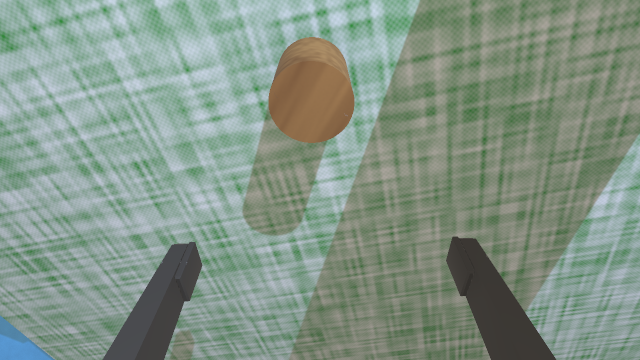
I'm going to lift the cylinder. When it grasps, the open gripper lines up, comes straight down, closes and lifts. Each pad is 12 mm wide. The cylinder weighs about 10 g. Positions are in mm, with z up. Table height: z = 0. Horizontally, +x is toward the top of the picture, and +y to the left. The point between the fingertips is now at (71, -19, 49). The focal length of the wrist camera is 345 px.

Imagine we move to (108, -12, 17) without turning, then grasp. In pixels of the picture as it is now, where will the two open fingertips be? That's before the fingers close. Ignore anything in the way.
(184, 113) and (422, 107)

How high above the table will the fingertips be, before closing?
17 mm

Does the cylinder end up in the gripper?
Yes.

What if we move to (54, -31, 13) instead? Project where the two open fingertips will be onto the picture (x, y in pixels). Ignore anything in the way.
(255, 219) and (441, 215)

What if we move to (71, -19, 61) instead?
(188, 281) and (460, 276)

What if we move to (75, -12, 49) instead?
(174, 245) and (428, 240)

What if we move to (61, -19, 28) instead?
(218, 233) and (427, 229)

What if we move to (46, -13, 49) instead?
(194, 299) and (417, 295)

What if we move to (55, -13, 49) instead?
(191, 284) and (422, 280)

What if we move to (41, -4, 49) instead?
(175, 308) and (392, 304)

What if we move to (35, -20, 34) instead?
(226, 286) and (421, 282)
